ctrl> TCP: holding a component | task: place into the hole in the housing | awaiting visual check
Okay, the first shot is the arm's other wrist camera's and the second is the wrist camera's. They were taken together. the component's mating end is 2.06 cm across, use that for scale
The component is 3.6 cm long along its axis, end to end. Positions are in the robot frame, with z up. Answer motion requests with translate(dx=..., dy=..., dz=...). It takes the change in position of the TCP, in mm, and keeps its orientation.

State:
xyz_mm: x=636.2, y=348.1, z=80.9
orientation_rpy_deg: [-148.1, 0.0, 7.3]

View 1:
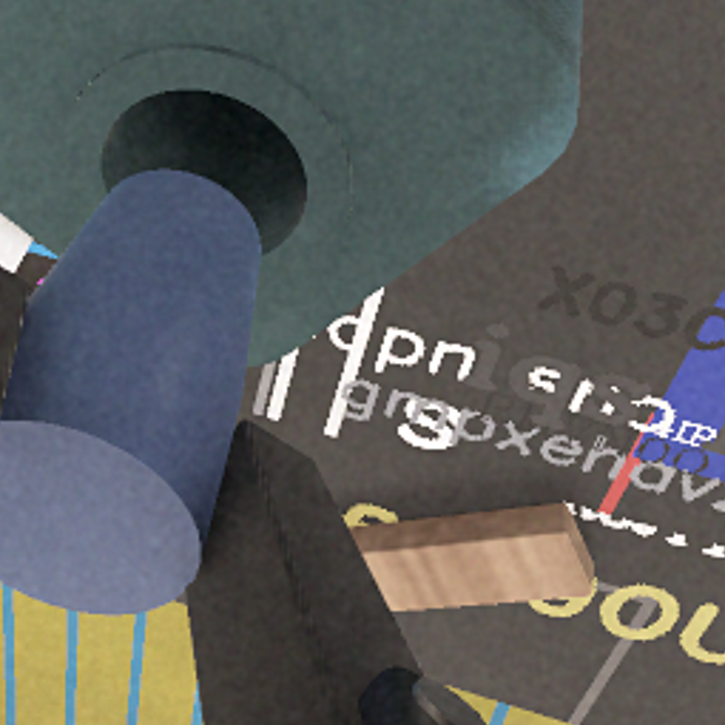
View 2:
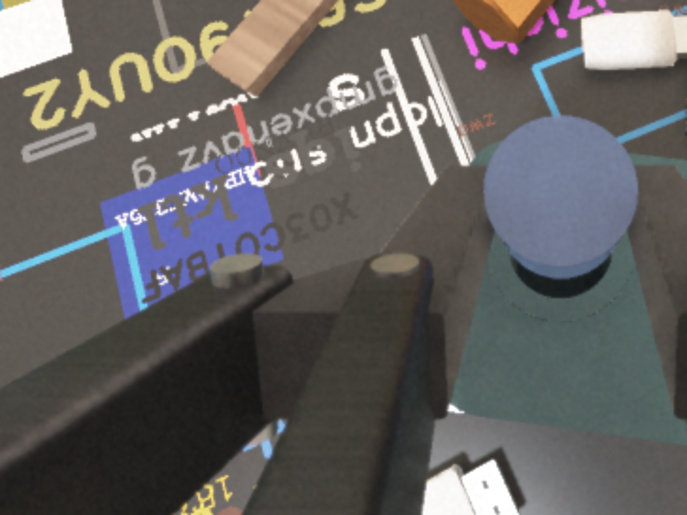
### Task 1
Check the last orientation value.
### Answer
[-148.1, 0.0, 7.3]
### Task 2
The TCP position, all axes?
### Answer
x=636.2, y=348.1, z=80.9
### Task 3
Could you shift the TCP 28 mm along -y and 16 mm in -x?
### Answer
translate(dx=-16.0, dy=-28.0, dz=0.0)
